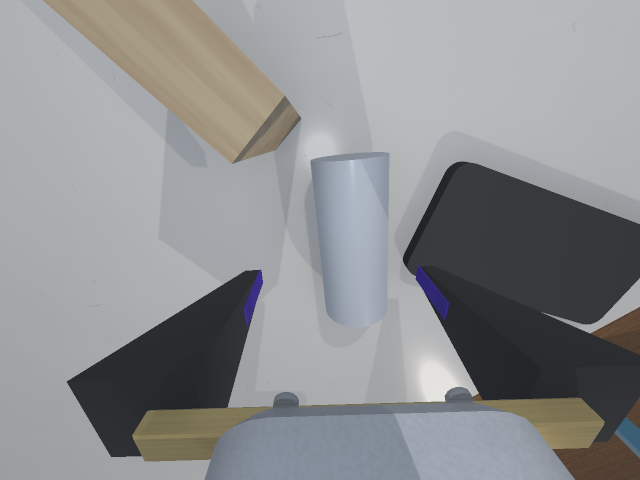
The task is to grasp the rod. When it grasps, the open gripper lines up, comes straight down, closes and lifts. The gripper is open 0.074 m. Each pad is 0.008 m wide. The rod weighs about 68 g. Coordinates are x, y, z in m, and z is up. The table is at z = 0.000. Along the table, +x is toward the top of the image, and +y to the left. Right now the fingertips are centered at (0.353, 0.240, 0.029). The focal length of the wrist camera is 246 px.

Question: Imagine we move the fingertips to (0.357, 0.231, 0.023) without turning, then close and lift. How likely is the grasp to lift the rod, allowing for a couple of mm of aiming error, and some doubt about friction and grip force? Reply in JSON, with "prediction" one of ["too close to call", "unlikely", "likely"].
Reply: {"prediction": "too close to call"}
